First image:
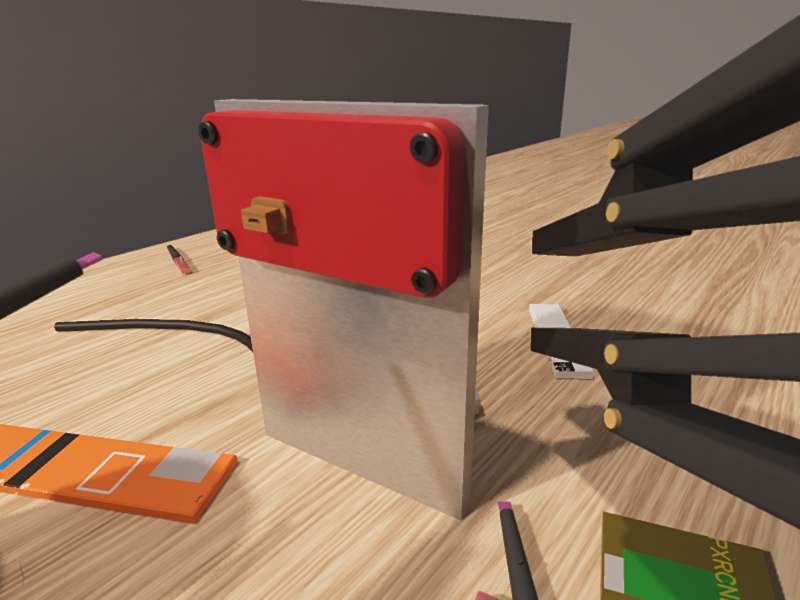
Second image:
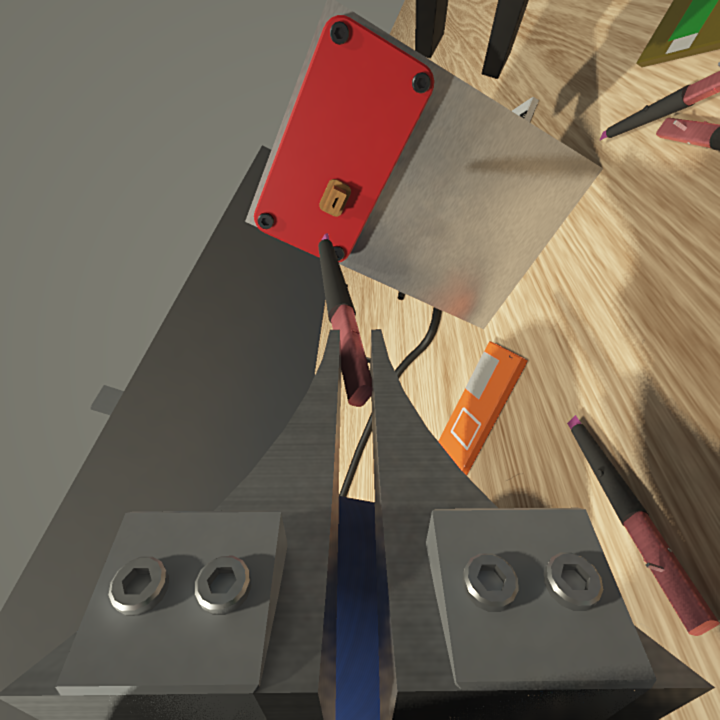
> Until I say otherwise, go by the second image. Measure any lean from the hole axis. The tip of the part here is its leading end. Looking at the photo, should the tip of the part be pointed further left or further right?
It should be pointed further right.

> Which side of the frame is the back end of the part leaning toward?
Right

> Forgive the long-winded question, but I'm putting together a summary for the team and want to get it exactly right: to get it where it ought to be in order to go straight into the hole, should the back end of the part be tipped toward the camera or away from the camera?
Toward

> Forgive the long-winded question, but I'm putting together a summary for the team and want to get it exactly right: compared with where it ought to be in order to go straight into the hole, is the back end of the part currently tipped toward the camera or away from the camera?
Away

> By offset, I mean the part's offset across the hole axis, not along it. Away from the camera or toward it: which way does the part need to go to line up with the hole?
away

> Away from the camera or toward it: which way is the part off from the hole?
toward

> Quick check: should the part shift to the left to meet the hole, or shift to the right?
It should shift to the right.

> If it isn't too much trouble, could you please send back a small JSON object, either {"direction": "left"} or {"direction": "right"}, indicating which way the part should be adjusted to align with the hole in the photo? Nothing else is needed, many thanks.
{"direction": "right"}

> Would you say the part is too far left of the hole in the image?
Yes
